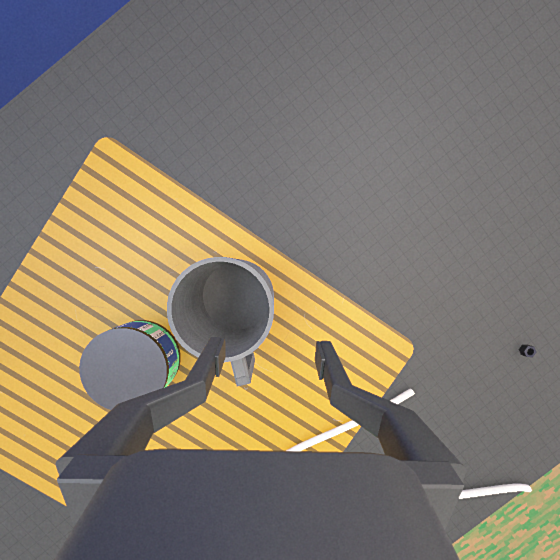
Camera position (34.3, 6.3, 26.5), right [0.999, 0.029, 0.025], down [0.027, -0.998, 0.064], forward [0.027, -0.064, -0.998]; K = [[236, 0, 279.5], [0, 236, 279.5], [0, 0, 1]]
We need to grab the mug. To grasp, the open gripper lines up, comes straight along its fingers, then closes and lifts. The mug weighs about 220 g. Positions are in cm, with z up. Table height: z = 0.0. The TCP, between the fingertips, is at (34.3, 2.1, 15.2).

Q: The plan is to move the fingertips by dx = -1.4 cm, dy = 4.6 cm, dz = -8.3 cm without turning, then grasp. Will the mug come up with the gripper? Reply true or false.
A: false

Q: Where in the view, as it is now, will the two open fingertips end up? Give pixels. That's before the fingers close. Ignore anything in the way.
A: (229, 257) and (283, 259)
